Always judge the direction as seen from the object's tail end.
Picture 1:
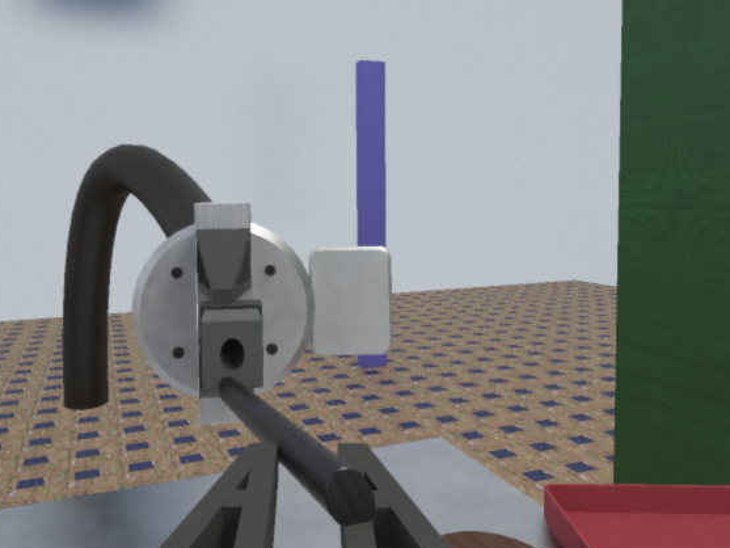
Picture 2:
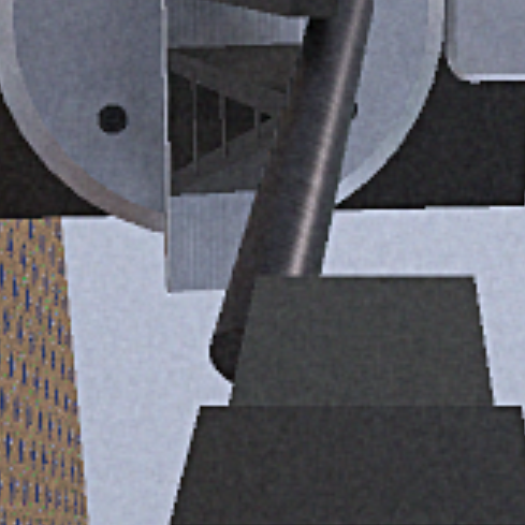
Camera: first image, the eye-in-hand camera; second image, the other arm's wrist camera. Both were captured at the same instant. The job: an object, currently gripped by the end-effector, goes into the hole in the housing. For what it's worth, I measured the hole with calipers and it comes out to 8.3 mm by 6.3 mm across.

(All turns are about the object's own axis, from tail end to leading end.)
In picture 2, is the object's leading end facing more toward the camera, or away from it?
Toward
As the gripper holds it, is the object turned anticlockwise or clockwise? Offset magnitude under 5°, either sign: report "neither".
Anticlockwise
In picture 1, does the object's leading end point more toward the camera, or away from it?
Away
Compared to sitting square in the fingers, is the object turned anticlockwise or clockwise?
Anticlockwise
